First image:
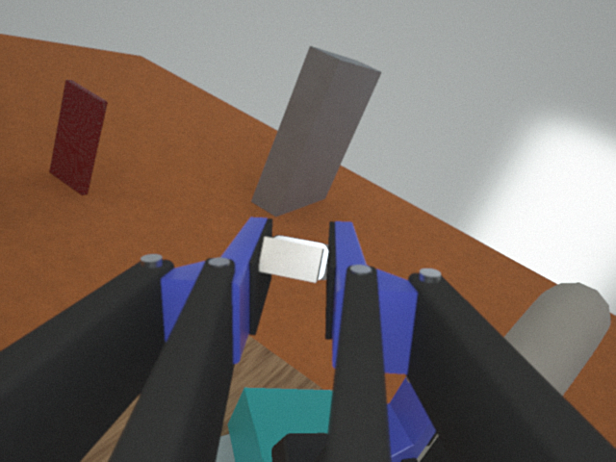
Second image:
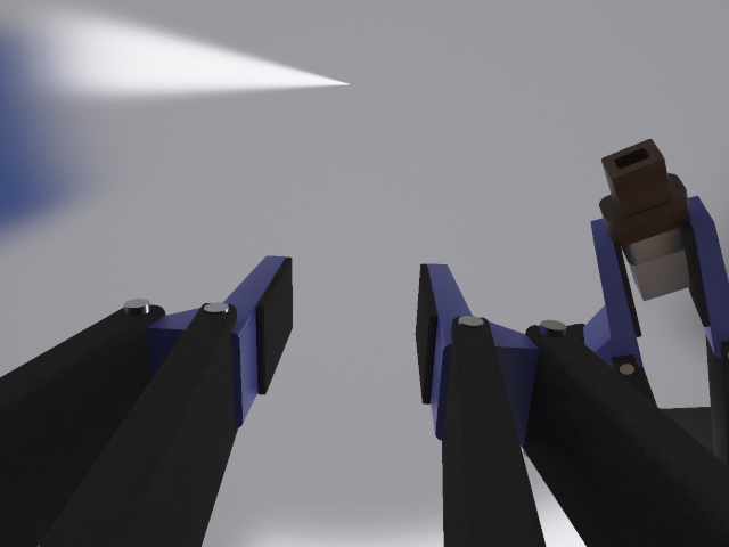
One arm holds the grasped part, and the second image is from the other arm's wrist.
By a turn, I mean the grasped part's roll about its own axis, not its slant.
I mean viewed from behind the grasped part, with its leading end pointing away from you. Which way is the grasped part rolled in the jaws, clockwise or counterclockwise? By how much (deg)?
Clockwise, 8.1°
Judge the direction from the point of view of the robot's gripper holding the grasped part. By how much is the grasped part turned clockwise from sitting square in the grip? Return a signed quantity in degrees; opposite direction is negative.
8.1
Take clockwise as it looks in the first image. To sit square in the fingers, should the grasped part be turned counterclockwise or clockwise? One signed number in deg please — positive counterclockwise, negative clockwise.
8.1
